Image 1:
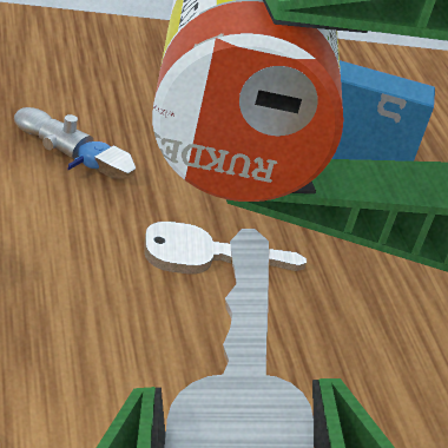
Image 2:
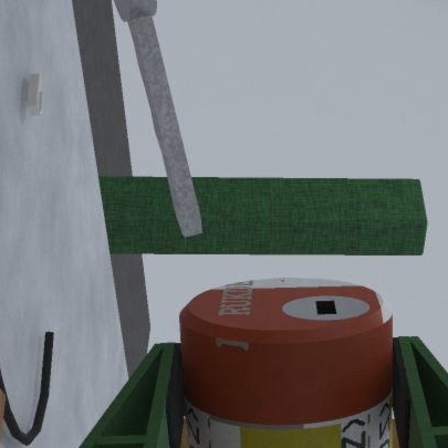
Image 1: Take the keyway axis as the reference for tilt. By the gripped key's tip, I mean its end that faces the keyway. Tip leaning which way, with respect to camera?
Toward the camera.
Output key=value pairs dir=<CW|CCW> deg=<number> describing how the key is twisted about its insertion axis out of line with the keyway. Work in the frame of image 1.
dir=CCW deg=15
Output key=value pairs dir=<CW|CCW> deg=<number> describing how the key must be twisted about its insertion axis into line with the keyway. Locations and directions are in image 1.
dir=CW deg=15
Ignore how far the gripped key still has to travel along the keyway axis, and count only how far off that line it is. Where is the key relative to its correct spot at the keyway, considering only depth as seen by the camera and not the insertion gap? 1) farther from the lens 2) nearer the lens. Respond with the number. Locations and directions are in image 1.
1
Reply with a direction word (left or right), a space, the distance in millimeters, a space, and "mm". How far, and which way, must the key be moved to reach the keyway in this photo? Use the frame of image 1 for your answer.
right 4.3 mm
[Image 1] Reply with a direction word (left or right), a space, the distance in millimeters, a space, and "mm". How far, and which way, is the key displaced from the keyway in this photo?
left 4.3 mm
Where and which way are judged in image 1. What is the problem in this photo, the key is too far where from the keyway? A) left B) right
A
